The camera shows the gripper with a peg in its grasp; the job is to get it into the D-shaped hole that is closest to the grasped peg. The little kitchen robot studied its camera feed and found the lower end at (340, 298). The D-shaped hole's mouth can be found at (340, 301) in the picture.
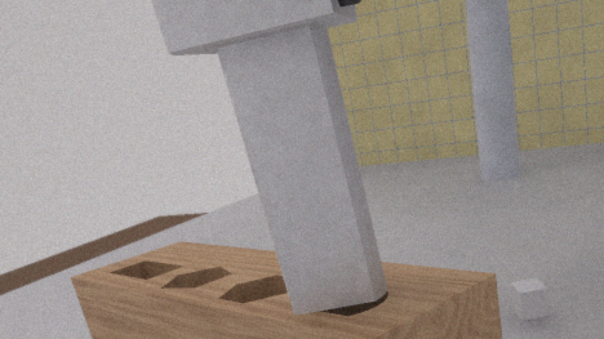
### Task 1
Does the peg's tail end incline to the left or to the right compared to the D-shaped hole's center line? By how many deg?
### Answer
left, 3°
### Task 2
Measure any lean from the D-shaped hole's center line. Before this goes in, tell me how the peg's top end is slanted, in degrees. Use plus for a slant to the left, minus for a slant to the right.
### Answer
+3°
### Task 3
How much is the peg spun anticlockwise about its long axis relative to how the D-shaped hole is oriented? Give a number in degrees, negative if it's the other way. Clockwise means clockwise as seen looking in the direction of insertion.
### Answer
38
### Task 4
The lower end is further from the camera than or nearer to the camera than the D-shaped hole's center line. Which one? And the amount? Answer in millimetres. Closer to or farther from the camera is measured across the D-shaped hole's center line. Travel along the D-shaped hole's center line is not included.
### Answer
0.0 mm
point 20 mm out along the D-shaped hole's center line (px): (331, 254)
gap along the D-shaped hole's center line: 1.3 mm
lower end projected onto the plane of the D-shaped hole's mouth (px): (340, 301)
